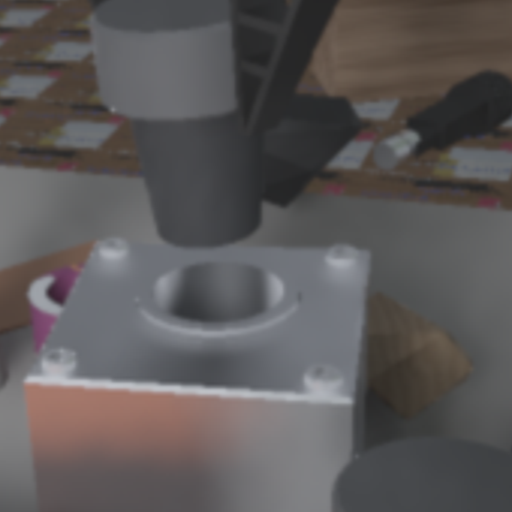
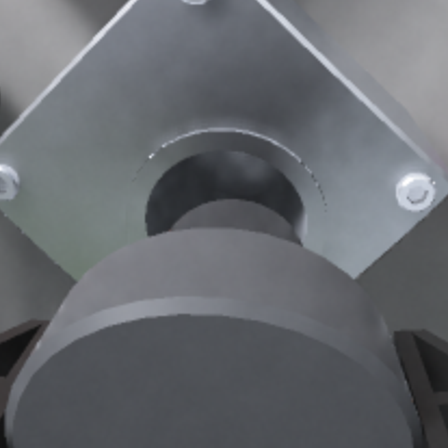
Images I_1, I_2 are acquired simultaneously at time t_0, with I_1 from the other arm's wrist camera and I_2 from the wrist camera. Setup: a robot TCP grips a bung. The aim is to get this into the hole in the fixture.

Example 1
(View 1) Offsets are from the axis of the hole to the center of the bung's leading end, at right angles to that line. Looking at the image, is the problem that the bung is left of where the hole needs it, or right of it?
It's left of it.

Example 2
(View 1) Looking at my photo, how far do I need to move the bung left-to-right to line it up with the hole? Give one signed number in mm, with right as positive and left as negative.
+1 mm

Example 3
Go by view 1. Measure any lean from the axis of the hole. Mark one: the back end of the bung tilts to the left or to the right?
left

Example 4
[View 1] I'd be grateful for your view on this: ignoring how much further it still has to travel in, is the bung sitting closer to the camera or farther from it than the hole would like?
farther

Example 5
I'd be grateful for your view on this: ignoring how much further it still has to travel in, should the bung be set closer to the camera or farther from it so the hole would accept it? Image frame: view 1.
closer
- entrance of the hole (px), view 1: (217, 290)
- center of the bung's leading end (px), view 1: (208, 224)
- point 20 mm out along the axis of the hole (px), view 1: (214, 199)
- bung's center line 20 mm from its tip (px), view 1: (199, 130)
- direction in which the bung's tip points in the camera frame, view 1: [0.17, 0.86, 0.49]
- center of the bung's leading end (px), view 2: (233, 265)
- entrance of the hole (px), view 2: (225, 225)
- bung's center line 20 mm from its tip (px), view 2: (225, 334)
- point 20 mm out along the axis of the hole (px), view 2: (213, 285)
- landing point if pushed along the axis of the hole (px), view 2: (238, 225)
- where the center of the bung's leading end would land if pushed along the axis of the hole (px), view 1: (210, 286)

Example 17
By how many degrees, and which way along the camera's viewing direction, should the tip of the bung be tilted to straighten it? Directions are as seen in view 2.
4° toward the camera

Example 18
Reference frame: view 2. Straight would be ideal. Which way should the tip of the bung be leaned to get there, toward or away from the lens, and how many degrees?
Toward the lens, 4°

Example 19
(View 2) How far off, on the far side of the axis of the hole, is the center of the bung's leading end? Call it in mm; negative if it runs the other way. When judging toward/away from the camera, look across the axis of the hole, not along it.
0
